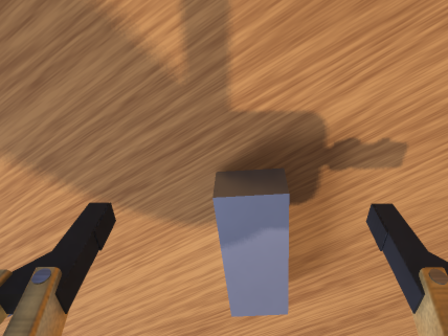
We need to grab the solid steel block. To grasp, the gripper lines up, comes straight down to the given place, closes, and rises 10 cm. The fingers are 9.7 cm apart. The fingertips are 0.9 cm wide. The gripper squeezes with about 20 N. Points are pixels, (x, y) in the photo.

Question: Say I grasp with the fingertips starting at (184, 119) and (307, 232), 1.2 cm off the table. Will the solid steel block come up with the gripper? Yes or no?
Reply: No
